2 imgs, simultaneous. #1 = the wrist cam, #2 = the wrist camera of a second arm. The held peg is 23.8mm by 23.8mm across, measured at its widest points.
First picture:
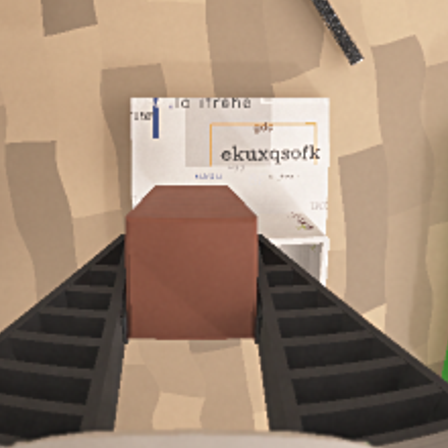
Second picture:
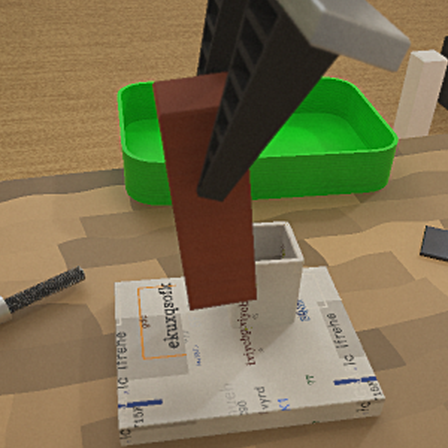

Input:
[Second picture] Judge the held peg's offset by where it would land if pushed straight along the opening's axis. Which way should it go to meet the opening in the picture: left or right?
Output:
Right

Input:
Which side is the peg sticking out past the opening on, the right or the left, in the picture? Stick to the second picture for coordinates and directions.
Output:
left

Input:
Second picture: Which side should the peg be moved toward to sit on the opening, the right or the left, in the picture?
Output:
right

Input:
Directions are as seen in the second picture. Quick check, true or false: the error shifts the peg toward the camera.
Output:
True

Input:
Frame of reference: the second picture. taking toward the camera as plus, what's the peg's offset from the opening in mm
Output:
+40 mm

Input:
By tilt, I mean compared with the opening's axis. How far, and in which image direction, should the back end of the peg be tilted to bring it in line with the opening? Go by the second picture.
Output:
6° to the right

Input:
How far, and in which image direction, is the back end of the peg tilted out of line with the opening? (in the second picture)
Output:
6° to the left

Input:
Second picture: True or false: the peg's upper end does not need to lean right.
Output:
false
